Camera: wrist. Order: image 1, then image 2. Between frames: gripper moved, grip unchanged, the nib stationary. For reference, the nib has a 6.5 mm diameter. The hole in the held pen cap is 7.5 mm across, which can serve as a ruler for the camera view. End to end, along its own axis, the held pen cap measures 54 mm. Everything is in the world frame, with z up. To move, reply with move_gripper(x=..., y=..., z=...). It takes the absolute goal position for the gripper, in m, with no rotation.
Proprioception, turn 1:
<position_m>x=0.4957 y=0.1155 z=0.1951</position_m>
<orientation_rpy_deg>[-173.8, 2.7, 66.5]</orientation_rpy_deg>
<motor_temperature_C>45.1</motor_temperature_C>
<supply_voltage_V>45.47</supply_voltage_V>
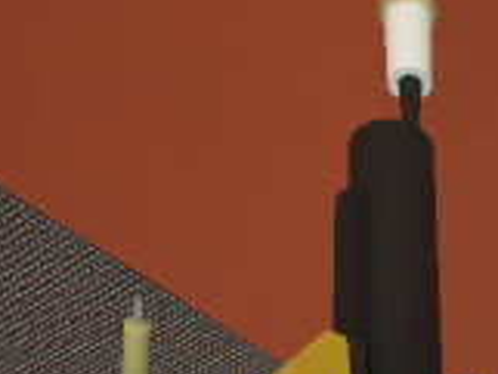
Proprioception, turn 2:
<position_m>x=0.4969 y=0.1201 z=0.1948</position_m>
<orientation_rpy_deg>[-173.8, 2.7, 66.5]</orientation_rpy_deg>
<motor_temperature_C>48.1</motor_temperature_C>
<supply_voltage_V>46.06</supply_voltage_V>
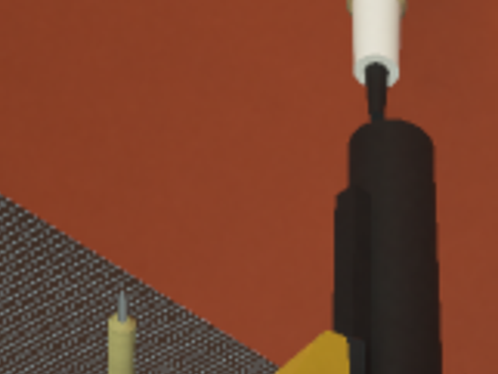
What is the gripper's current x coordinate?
0.4969
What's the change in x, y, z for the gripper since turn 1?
x=0.0012 y=0.0046 z=-0.0003
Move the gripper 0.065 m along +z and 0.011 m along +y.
move_gripper(x=0.4969, y=0.1311, z=0.2598)
